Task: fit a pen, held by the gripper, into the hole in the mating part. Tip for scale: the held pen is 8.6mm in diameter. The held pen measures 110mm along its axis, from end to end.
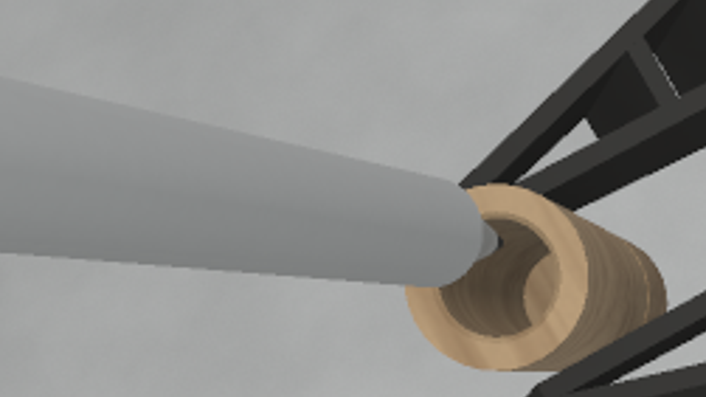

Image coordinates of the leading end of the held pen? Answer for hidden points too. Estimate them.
(499, 243)
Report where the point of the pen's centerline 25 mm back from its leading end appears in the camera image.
(389, 226)
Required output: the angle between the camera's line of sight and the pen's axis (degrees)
19.1 deg
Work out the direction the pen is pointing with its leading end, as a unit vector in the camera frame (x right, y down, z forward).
[0.20, 0.00, 0.98]
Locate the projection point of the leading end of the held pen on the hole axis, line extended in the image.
(491, 276)
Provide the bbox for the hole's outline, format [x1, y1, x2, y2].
[437, 218, 554, 336]
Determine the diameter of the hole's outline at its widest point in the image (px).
120 px
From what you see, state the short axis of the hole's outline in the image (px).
117 px
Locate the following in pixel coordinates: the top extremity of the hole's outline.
(496, 217)
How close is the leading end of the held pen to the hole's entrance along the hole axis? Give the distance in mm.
Unclear when looking along the axis: probably 0 to 8 mm. A look from the side would settle it.
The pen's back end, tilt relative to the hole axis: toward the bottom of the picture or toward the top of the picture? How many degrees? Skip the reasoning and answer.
Down, 0.8 deg
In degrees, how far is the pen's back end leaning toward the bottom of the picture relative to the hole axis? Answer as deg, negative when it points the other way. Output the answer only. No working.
+0.8
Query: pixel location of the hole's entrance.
(495, 277)
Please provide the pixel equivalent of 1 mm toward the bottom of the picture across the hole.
11.5
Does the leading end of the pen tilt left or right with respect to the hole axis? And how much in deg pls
Right, 7.9 deg
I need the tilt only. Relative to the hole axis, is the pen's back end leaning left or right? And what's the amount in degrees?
Left, 7.9 deg
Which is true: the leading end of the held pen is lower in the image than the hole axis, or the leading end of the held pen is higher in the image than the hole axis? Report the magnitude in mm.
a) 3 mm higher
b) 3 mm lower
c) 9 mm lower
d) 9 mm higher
a
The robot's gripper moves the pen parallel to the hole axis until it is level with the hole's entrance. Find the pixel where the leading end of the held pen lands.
(504, 244)
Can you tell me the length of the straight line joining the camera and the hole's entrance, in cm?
17.7 cm
